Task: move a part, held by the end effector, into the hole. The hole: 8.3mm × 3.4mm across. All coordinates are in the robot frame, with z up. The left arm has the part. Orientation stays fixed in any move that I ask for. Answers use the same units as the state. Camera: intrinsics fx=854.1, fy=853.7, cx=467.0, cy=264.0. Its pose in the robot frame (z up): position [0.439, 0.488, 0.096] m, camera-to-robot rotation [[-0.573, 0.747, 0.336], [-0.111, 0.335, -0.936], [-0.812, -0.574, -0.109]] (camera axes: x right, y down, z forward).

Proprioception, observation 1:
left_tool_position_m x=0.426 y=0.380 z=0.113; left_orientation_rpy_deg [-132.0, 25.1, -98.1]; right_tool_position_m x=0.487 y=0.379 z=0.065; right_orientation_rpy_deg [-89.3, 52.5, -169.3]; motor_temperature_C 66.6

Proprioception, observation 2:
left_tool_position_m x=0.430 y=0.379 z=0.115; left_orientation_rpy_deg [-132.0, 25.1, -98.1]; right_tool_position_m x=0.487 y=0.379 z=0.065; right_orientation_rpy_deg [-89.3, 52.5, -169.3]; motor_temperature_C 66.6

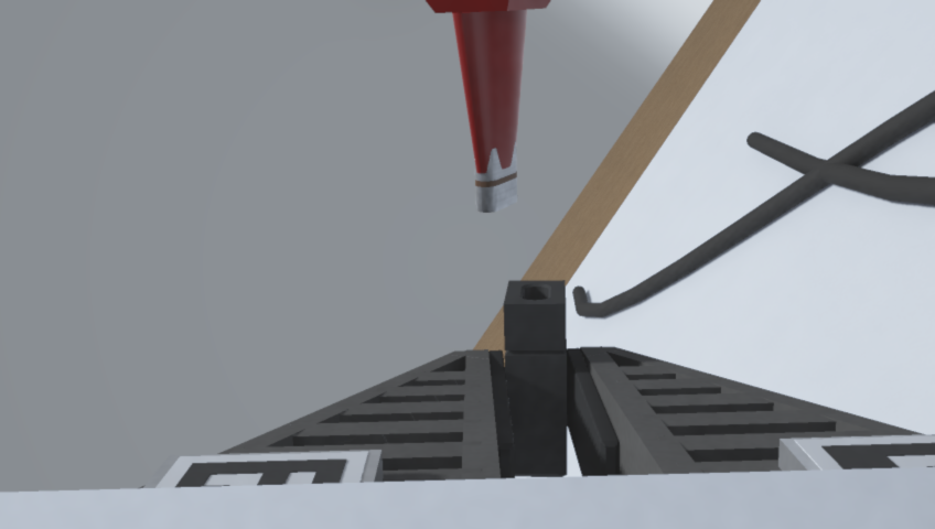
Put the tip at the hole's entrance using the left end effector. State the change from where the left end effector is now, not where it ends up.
x=0.006 y=0.001 z=-0.011
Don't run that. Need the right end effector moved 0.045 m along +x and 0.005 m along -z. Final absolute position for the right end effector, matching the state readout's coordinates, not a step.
x=0.532 y=0.379 z=0.060
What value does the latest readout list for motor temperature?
66.6 C
